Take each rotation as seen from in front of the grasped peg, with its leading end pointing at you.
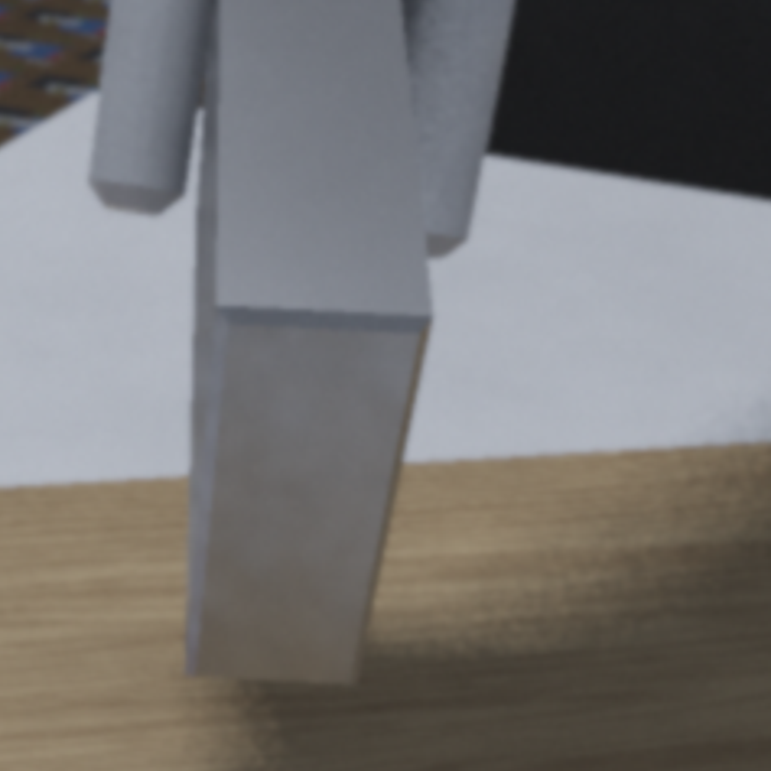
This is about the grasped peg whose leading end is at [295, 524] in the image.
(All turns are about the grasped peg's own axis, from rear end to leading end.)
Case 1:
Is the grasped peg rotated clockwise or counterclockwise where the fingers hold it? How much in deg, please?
counterclockwise, 7°
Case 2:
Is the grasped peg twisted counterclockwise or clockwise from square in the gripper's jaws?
counterclockwise
